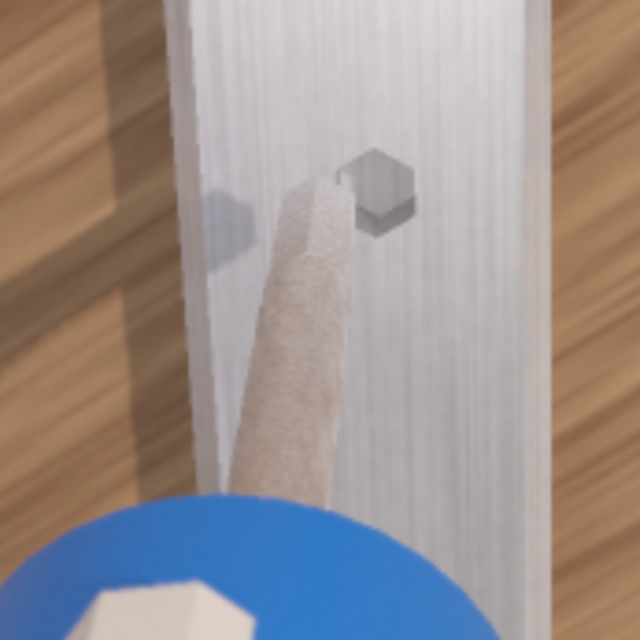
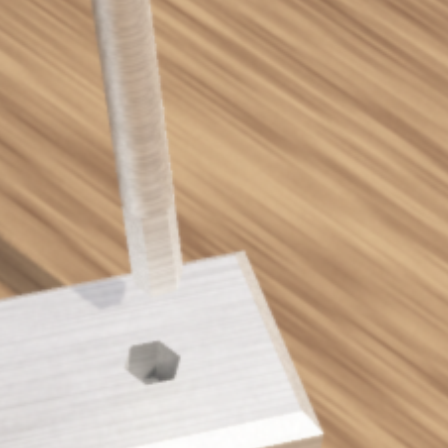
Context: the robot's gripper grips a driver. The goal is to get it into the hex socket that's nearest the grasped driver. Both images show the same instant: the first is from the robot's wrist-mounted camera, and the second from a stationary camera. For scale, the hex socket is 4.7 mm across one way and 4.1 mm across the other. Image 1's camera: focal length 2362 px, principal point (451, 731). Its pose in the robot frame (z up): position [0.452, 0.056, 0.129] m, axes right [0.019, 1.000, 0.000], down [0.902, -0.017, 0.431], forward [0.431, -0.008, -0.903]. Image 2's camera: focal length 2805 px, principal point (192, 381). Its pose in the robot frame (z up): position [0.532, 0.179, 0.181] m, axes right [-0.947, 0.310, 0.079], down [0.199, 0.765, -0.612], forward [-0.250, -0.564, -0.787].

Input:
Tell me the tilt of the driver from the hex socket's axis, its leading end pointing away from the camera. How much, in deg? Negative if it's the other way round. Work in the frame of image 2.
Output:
3

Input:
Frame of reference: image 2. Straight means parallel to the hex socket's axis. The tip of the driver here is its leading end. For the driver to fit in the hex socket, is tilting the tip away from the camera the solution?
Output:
No

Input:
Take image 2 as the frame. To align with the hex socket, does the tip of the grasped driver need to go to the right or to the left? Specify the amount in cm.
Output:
right, 0.02 cm

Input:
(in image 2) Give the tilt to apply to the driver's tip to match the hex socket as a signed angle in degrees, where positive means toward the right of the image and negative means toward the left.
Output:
-9°

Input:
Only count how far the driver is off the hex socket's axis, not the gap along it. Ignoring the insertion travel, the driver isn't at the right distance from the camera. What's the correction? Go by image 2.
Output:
Bring it closer to the camera.

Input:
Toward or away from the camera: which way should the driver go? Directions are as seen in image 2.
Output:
Toward the camera
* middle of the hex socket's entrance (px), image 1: (375, 193)
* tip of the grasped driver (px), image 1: (319, 212)
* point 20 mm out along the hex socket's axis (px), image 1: (362, 296)
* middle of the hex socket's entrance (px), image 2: (152, 362)
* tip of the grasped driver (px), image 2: (158, 278)
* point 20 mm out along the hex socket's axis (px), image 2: (170, 194)
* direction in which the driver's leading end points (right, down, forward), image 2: [0.07, 0.58, 0.81]
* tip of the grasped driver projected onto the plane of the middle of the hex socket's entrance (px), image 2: (152, 337)
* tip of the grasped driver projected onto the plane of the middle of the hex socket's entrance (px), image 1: (326, 179)

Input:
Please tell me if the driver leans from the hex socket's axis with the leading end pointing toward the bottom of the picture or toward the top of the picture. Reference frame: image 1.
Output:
up

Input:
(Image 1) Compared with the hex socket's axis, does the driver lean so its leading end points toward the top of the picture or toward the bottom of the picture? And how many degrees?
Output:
up, 9°
